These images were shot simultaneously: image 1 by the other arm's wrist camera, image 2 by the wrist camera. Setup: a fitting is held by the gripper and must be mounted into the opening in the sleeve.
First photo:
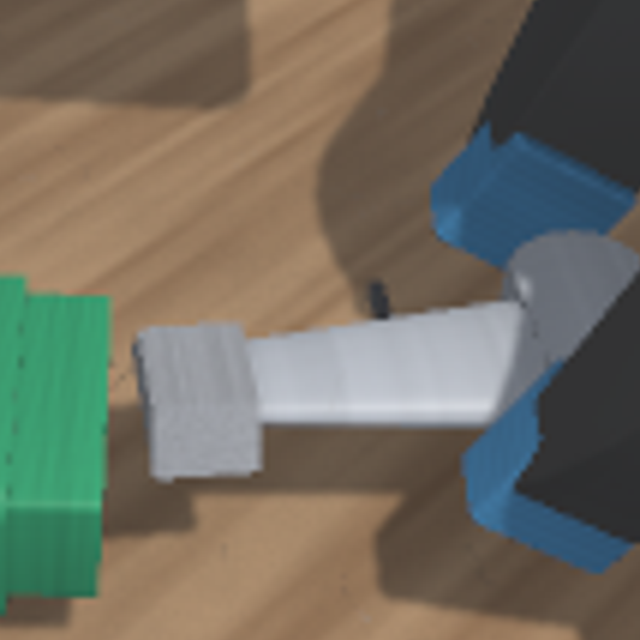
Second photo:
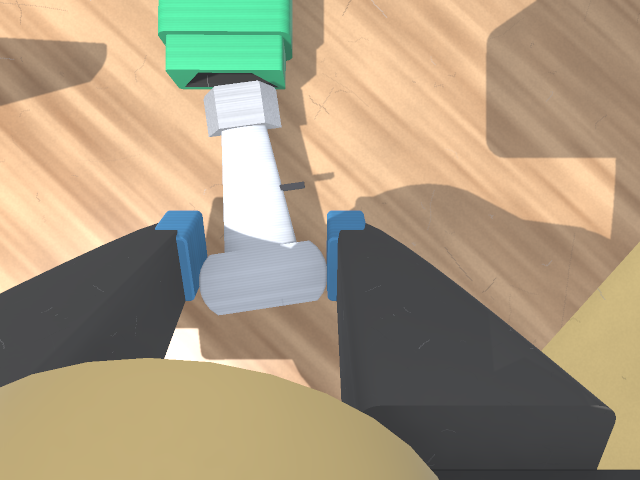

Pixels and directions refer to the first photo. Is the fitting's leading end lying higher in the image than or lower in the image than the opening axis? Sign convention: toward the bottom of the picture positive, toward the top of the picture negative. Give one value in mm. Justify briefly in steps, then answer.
Tip at (143, 389), opening at (105, 441)
Gap along the axis ≈ 3.8 mm
Pushed straight in, it lands at (107, 388)
Its miss has a component of 53.5 px toward the top of the picture
Scale that way ≈ 9.46 px/mm
Offset = 53.5 / 9.46 = 5.7 mm
Final answer: -5.7
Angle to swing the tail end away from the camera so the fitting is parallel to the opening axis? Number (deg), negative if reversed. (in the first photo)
-6
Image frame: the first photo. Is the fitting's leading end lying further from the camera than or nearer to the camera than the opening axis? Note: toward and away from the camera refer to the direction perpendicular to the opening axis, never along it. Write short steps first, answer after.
The first photo: tip at (143, 389), opening at (105, 441)
The second photo: tip at (237, 87), opening at (228, 80)
Let g be the gap along the axis, d the offset away from the first photo's camera, and s the offset downward in the first photo
s ≈ -5.6 mm
In the first photo it looks 3.8 mm out along the axis: 1.0 g = 3.8
In the second photo it looks 2.5 mm across the axis (right is positive): 0.81 d - 0.58 s = 2.5
Solving: g = 3.8 mm, d = -0.9 mm
Final answer: nearer
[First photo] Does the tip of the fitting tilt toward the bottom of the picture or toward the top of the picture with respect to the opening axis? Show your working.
Tip at (143, 389)
30 mm back along its center line: (412, 371)
If it were straight, that would be at (418, 398)
The difference has a component of 27.5 px toward the top of the picture
At about 9.25 px/mm, that's 27.5 / 9.25 = 3.0 mm
Its tail end leans asin(3.0 / 30) = 6° that way, so its tip points toward the bottom of the picture
Final answer: down
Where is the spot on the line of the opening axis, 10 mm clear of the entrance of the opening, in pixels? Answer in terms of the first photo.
(198, 444)
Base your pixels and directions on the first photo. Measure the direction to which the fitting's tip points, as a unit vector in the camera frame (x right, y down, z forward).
[-0.98, 0.04, -0.21]
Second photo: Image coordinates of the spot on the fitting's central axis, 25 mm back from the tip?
(250, 178)
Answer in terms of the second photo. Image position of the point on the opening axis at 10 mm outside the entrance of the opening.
(228, 115)
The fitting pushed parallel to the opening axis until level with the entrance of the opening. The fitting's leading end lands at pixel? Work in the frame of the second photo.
(237, 73)
